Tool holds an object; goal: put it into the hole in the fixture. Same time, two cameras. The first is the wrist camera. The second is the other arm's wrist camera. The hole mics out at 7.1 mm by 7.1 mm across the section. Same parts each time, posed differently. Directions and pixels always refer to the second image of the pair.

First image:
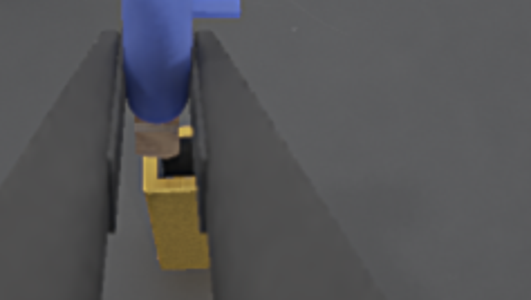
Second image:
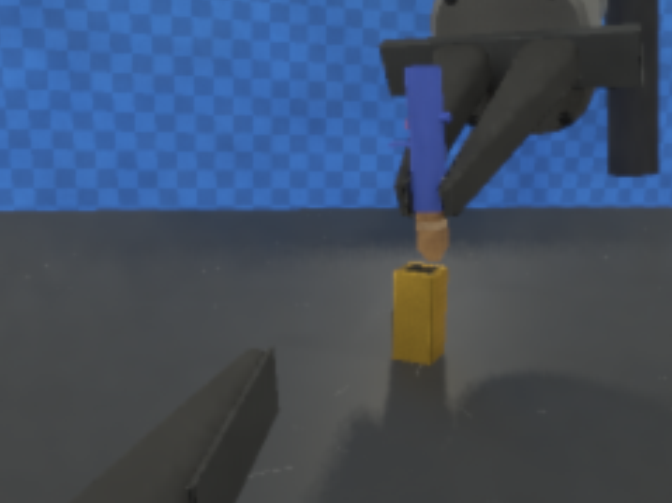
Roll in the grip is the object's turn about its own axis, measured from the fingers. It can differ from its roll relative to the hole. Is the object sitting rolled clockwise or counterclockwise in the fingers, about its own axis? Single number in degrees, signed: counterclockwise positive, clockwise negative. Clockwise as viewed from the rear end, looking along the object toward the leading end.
-0.8

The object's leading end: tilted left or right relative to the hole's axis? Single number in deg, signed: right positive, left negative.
5.8

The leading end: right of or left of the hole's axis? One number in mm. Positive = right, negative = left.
3

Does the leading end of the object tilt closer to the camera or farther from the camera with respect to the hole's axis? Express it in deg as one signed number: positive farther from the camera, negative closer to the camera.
-1.9

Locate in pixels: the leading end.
(434, 260)

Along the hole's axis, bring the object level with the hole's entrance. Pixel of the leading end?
(433, 269)

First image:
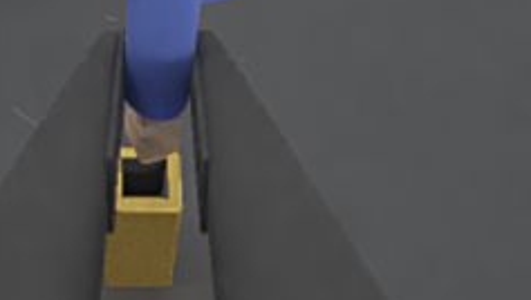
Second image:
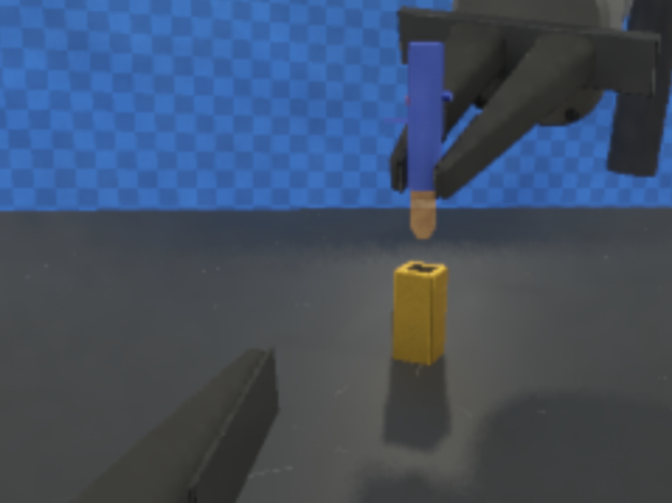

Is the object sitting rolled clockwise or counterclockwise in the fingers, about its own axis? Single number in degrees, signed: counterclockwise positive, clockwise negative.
19.8

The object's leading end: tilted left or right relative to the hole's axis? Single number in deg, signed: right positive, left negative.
1.2

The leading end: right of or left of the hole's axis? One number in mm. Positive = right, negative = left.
0

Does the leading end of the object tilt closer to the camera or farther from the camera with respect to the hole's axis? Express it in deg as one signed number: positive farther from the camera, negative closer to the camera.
2.9

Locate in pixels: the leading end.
(423, 237)

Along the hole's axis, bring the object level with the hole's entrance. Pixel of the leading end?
(421, 267)

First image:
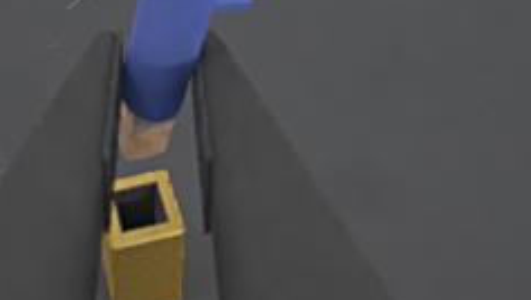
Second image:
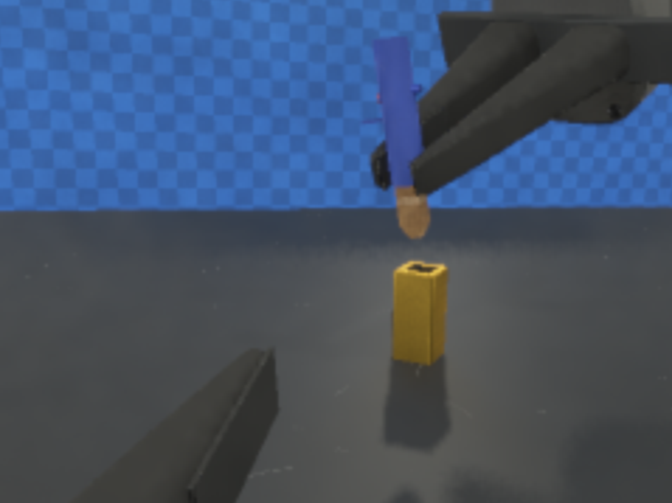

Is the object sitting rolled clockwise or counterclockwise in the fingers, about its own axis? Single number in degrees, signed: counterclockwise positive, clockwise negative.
18.0

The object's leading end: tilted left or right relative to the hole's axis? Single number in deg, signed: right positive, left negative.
9.8

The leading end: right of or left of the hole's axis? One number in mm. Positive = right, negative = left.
-2

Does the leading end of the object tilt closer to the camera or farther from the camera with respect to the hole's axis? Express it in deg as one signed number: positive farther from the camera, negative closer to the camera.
-4.6

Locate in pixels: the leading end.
(417, 237)

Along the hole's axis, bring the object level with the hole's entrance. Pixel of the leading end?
(415, 271)

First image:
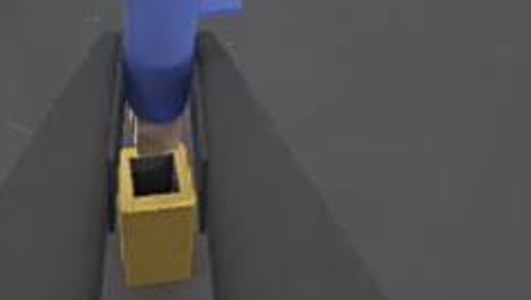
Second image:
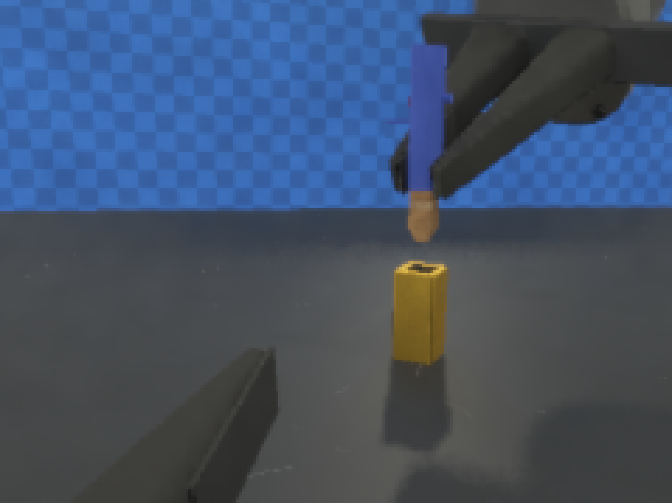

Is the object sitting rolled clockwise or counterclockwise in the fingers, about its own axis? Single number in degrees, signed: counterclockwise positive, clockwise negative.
10.7

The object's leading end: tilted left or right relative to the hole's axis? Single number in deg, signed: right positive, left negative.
0.3

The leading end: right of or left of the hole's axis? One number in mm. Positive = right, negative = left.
0

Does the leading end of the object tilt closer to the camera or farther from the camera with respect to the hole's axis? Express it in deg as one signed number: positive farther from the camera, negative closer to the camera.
-3.0

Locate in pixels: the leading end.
(422, 241)

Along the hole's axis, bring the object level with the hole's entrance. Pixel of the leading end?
(421, 268)
